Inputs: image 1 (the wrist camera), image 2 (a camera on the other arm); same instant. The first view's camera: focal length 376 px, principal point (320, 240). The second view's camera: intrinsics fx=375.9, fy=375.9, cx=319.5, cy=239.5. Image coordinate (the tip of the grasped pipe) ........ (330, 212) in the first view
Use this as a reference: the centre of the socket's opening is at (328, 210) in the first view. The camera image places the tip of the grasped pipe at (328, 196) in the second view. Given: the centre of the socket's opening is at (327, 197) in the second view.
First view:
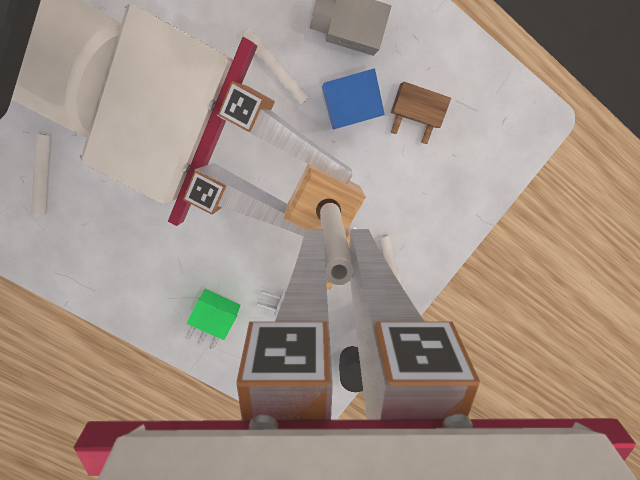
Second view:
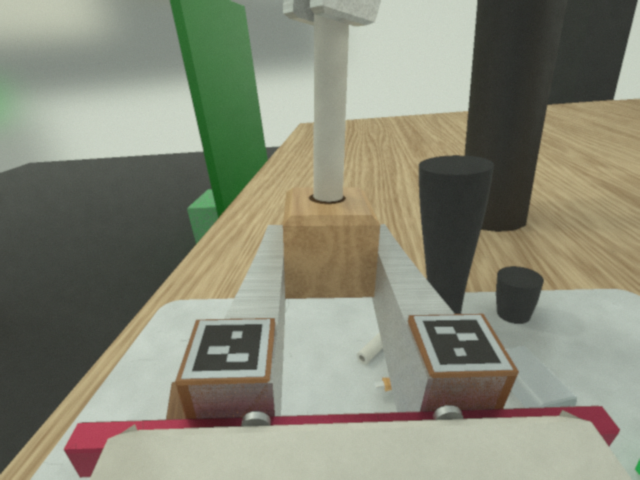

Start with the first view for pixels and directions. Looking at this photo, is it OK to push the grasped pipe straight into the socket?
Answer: Not yet. Move the grasped pipe 1.0 mm nearer to the camera. Then slide it straight in.
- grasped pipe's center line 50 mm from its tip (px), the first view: (335, 251)
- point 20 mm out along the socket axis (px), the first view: (330, 223)
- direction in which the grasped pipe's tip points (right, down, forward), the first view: [-0.02, -0.35, 0.94]
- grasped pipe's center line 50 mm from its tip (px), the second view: (331, 23)
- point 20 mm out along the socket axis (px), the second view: (328, 136)
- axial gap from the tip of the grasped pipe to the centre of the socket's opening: 0.2 mm
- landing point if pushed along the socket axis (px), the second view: (328, 196)
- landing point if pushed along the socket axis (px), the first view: (330, 212)
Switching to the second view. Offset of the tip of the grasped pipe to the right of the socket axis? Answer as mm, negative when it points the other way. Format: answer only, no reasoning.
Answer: 0.3
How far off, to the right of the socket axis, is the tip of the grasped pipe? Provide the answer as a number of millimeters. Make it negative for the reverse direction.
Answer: 0.3
